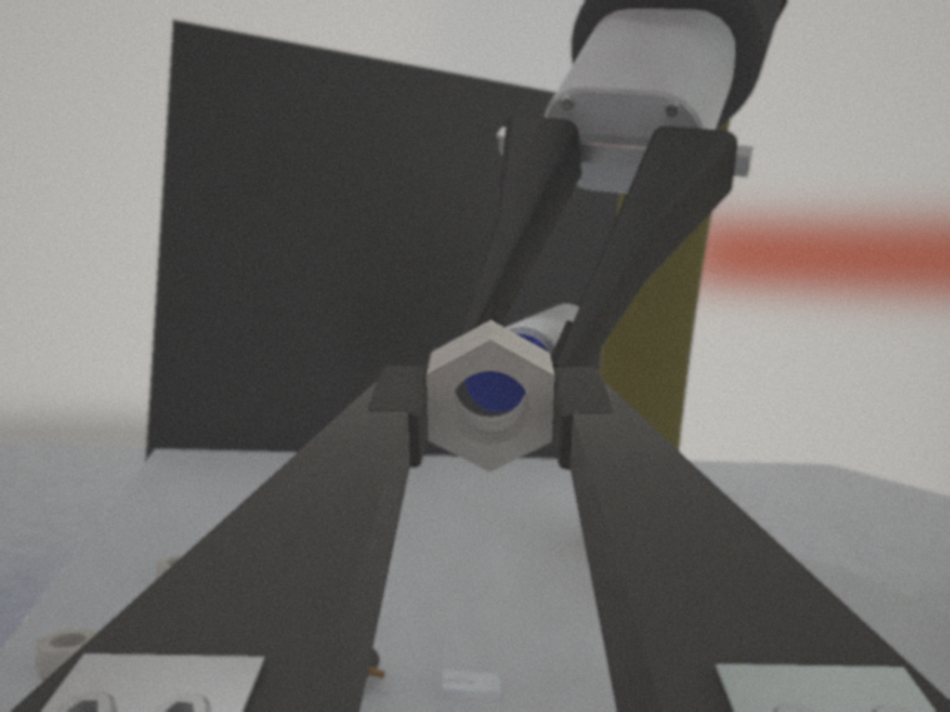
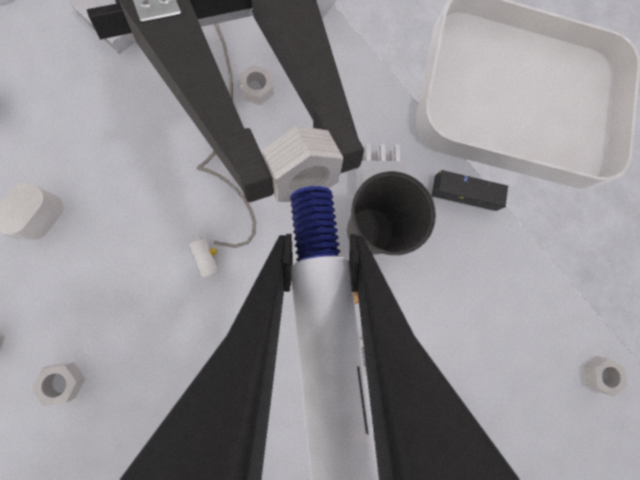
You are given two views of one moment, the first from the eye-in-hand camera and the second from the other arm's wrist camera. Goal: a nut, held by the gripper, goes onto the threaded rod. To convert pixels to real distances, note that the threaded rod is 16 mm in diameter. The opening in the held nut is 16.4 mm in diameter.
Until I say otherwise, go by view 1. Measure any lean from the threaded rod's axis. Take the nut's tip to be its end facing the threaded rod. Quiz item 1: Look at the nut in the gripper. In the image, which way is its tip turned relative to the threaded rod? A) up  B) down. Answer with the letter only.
A
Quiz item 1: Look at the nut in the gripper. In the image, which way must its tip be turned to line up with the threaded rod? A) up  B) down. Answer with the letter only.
B
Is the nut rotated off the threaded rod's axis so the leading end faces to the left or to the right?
Left
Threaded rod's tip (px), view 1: x=496, y=379
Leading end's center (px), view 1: x=490, y=383
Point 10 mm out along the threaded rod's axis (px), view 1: x=484, y=387
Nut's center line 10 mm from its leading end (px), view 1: x=490, y=401
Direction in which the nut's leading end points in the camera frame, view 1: [0.02, -0.33, 0.94]
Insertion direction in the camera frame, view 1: [0.29, -0.14, 0.95]
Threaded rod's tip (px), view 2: x=311, y=194
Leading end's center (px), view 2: x=309, y=181
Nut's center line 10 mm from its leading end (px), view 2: x=299, y=160
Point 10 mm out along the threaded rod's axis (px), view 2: x=308, y=169
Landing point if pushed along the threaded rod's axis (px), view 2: x=311, y=194
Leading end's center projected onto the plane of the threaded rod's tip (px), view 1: x=496, y=379
